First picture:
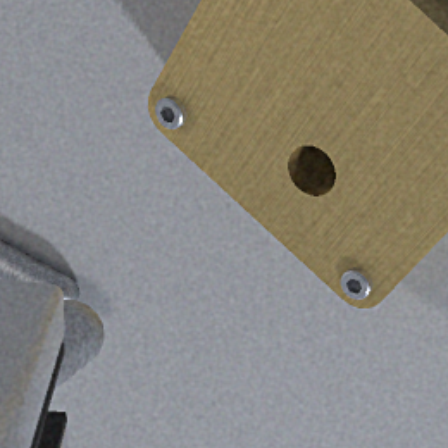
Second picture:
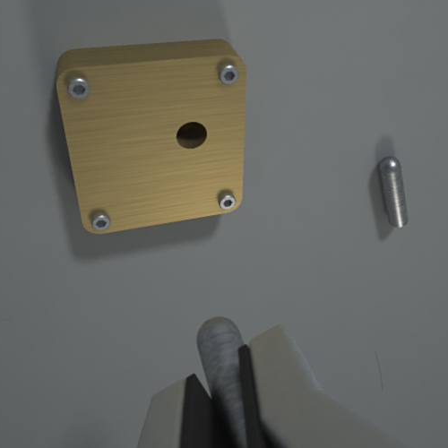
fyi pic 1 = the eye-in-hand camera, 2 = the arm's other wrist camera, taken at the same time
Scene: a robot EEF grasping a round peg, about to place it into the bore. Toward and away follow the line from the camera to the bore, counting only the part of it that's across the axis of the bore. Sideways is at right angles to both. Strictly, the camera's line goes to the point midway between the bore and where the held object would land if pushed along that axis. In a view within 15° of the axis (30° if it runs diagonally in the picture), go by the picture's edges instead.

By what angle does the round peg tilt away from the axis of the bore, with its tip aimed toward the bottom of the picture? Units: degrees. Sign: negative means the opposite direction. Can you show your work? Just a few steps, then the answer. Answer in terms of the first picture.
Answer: Tip at (90, 319)
10 mm back along its center line: (33, 359)
If it were straight, that would be at (36, 361)
The difference has a component of 3.5 px toward the top of the picture
At about 9.02 px/mm, that's 3.5 / 9.02 = 0.4 mm
Its back end leans asin(0.4 / 10) = 2° that way, so its tip points toward the bottom of the picture
Answer: 2
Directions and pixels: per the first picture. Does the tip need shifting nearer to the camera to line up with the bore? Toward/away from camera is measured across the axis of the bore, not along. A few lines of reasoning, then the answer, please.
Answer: The first picture: tip at (90, 319), bore at (311, 170)
The second picture: tip at (213, 321), bore at (191, 135)
Let g be the gap along the axis, d the offset away from the first picture's camera, and s the offset downward in the first picture
s ≈ -3.1 mm
In the first picture it looks 31.4 mm out along the axis: 0.58 g + 0.81 d + 0.01 s = 31.4
In the second picture it looks -9.6 mm across the axis (right is positive): 0.87 d + 0.49 s = -9.6
Solving: g = 67.2 mm, d = -9.3 mm
Answer: No
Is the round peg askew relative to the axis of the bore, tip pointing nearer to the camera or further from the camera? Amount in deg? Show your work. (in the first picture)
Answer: Tip at (90, 319)
10 mm back along its center line: (33, 359)
If it were straight, that would be at (36, 361)
The difference has a component of 1.6 px further from the camera
At about 5.39 px/mm, that's 1.6 / 5.39 = 0.3 mm
Its back end leans asin(0.3 / 10) = 2° that way, so its tip points nearer to the camera
Answer: Nearer, 2°
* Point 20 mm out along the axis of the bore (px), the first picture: (254, 217)
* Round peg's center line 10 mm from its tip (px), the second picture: (227, 368)
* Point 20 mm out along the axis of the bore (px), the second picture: (206, 172)
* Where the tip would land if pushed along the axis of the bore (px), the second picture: (159, 142)
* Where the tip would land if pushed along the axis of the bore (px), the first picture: (335, 128)
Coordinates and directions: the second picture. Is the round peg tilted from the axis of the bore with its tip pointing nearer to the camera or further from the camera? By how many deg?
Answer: Nearer, 3°
